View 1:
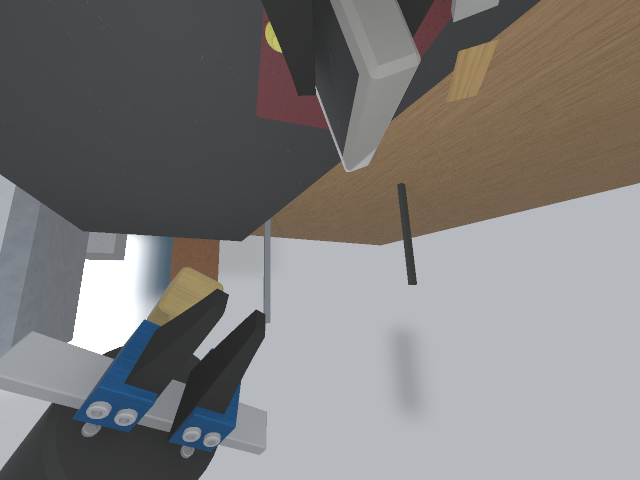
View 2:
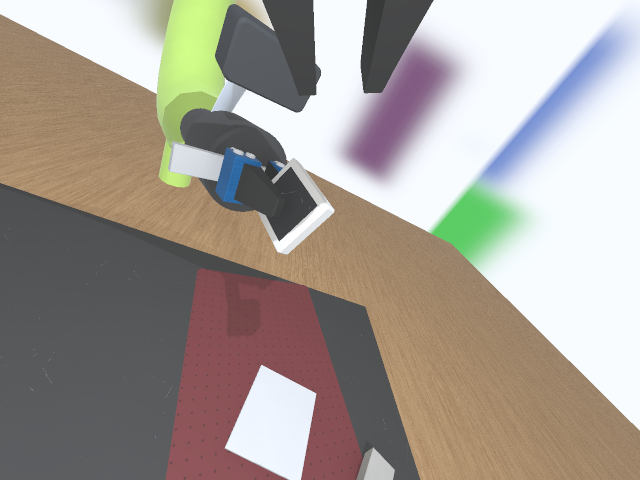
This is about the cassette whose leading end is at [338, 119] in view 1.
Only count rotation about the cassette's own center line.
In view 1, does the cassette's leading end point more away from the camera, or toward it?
Away
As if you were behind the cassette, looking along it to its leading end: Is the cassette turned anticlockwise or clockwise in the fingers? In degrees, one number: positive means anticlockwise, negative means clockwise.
+18
